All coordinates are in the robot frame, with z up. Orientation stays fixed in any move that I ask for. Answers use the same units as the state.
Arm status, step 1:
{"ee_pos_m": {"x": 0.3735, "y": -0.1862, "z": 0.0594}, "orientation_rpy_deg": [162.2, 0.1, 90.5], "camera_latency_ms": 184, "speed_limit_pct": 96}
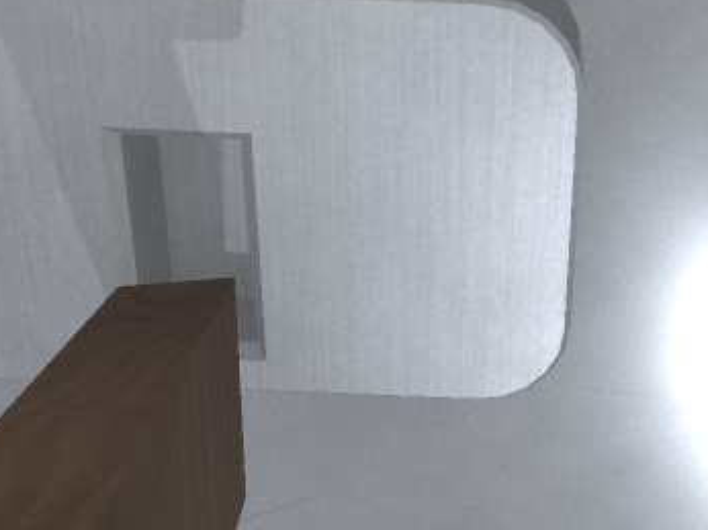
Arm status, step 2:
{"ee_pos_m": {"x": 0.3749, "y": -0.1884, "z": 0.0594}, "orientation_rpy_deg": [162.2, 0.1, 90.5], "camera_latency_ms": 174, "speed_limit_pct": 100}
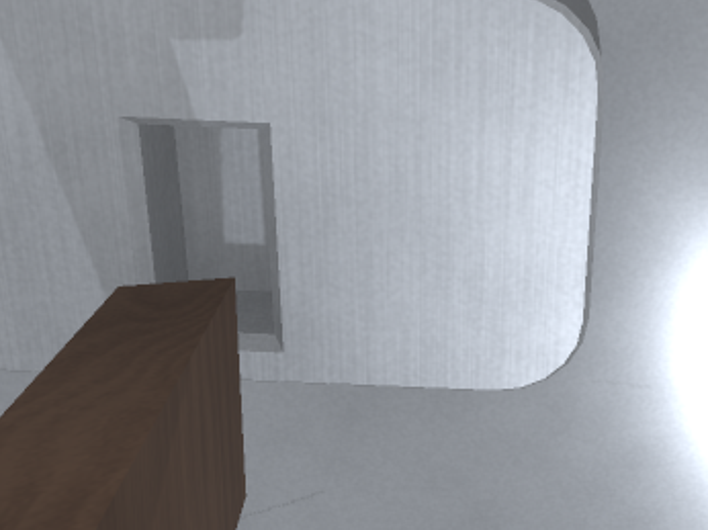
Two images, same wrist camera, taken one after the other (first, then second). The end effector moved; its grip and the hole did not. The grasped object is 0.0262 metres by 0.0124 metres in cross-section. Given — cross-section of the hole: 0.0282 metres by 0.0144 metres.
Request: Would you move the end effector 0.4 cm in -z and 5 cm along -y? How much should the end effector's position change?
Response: {"x": 0.0000, "y": -0.0500, "z": -0.0040}
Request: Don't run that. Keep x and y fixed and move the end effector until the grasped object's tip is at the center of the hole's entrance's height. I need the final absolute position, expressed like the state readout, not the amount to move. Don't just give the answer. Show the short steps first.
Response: Now at {"x": 0.3749, "y": -0.1884, "z": 0.0594}
Move by {"x": 0.0000, "y": 0.0000, "z": -0.0087}
x: 0.3749 + 0.0000 = 0.3749
y: -0.1884 + 0.0000 = -0.1884
z: 0.0594 - 0.0087 = 0.0507
Answer: {"x": 0.3749, "y": -0.1884, "z": 0.0507}
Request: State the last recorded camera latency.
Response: 174 ms
